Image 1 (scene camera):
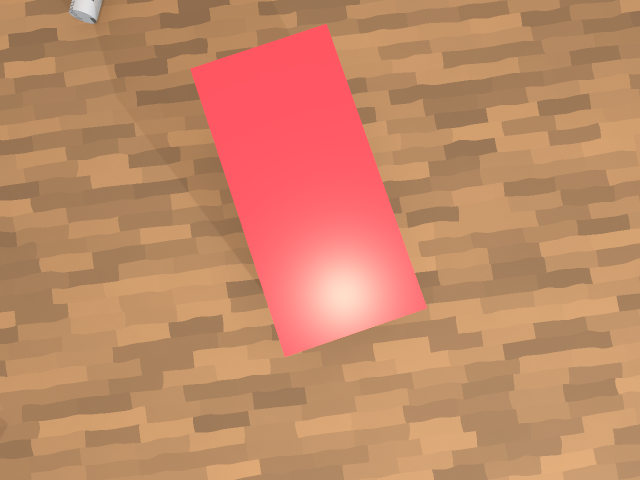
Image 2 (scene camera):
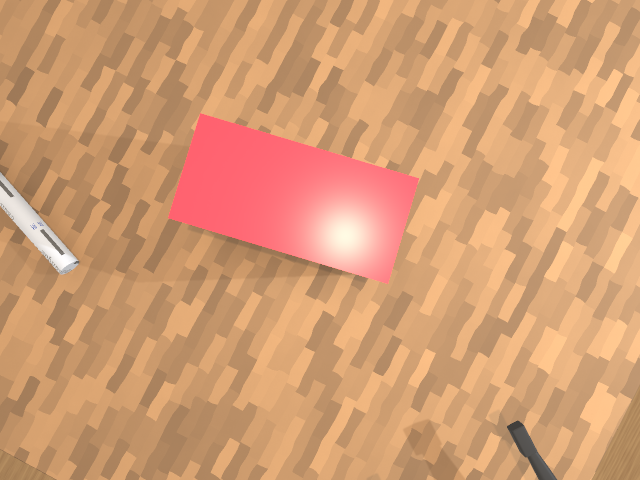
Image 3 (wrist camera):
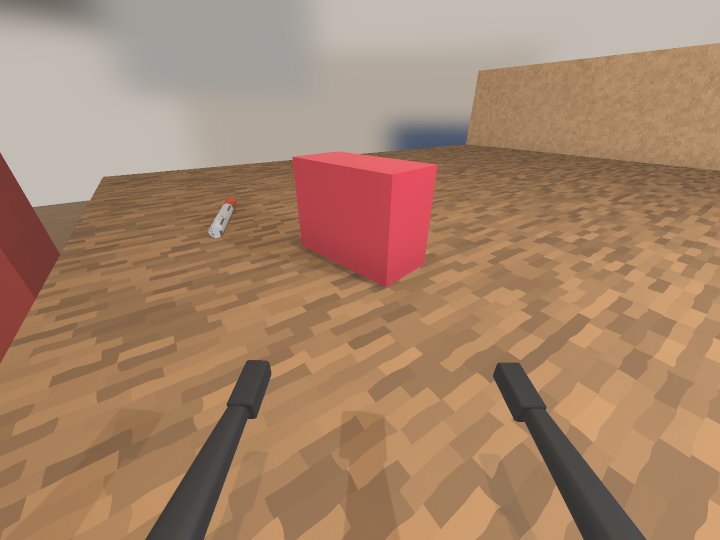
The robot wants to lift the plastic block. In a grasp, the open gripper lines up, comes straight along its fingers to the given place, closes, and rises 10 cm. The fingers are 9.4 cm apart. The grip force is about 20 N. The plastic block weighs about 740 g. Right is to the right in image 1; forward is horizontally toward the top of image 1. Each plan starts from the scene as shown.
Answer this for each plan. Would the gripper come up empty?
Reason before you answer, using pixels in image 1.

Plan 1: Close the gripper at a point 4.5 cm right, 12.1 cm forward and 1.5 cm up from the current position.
Open fingertips: (147, 285) and (317, 375)
Their height above the table: 6.2 cm
Way in: clear.
Between the pads: nothing. They close 0.6 cm short of it.
Answer: Yes.

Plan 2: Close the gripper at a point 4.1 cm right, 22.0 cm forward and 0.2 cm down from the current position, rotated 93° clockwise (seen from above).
Open fingertips: (187, 214) and (277, 64)
Their height above the table: 4.5 cm
Way in: clear.
The fingers overlap it by 1.6 cm from their tips.
They meet a corner or a slope.
That's too steep for friction to hold.
Answer: Yes.
